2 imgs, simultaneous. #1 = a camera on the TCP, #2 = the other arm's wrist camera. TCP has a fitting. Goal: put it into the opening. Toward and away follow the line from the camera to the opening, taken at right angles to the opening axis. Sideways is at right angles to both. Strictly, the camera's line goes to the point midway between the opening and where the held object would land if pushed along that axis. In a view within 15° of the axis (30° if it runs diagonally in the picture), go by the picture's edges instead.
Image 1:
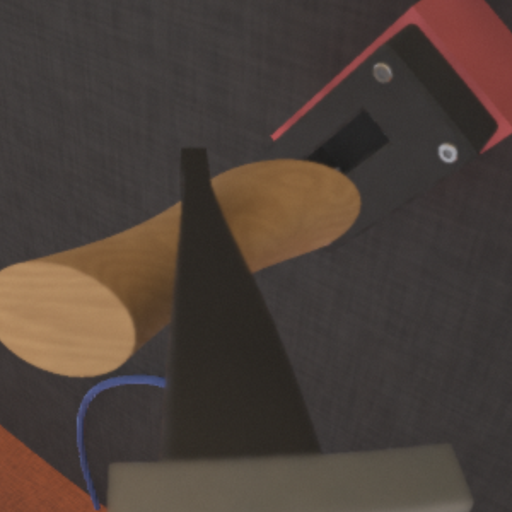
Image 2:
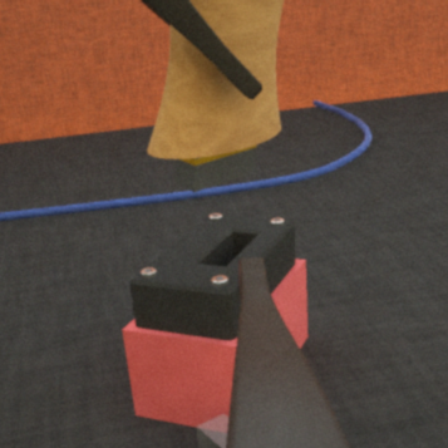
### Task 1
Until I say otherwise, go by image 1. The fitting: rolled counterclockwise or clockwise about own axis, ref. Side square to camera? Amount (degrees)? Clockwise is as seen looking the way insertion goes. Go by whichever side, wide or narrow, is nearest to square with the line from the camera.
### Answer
12° clockwise
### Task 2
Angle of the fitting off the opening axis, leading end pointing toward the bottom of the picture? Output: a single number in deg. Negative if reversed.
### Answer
10
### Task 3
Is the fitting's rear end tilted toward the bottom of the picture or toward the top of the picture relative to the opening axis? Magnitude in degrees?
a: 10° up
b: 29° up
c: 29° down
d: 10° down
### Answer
a
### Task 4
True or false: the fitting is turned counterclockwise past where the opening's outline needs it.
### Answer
False
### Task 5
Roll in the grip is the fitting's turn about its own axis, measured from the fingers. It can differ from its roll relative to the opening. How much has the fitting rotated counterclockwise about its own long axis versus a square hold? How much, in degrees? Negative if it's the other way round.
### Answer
29
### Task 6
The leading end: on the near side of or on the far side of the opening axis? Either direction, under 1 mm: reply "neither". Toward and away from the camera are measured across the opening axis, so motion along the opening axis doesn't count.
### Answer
Near side
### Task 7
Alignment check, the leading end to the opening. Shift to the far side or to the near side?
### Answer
Far side
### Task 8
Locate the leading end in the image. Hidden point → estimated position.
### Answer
(301, 192)
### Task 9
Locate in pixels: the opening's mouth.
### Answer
(340, 155)
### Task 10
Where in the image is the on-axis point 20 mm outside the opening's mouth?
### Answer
(301, 190)
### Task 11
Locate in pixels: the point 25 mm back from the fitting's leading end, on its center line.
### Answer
(230, 228)
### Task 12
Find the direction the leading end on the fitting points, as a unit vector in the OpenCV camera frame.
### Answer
[0.73, -0.29, 0.62]
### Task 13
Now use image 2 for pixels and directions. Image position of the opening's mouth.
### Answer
(228, 246)
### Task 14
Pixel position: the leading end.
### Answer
(215, 178)
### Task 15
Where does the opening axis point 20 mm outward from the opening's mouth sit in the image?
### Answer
(224, 191)
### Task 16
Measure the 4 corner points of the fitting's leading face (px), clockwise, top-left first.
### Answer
(176, 184), (234, 166), (251, 173), (194, 192)
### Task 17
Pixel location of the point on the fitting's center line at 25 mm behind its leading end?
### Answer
(221, 103)
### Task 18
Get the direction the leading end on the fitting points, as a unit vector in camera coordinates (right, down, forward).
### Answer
[-0.09, 0.86, 0.51]
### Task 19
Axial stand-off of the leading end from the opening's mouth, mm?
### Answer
26.5 mm
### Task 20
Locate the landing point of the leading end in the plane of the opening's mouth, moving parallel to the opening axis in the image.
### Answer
(221, 253)
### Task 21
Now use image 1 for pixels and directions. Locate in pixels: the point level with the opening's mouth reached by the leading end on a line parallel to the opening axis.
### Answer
(354, 143)
